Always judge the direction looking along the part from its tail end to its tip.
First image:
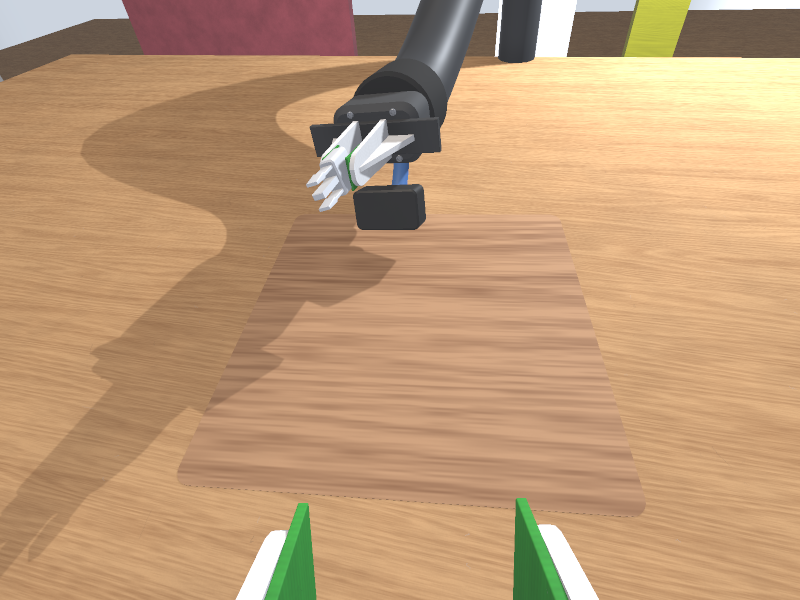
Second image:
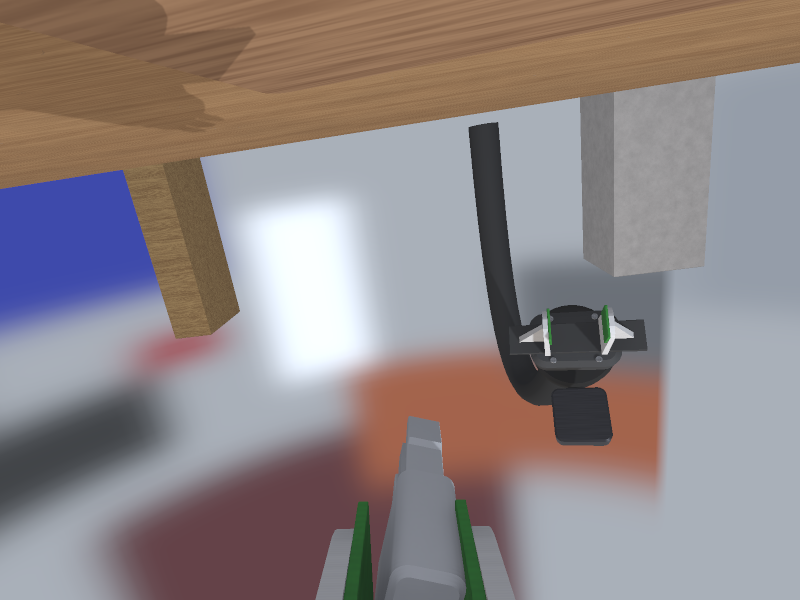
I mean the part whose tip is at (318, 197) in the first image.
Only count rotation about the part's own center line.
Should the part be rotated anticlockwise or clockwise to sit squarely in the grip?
anticlockwise
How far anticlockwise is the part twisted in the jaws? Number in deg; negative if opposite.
-13
